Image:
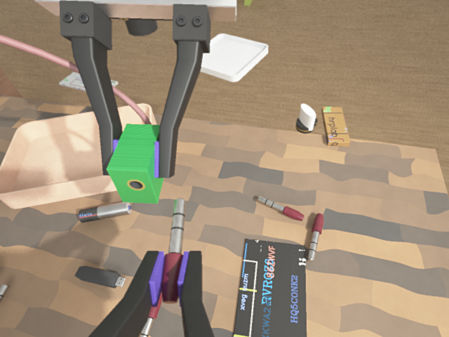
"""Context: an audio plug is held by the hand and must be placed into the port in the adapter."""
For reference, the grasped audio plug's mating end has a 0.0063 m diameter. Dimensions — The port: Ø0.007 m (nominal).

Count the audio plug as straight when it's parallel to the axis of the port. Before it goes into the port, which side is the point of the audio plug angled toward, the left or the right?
It's angled toward the left.

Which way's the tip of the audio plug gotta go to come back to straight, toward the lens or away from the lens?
Away

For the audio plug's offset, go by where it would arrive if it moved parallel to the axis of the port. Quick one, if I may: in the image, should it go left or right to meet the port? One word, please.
left
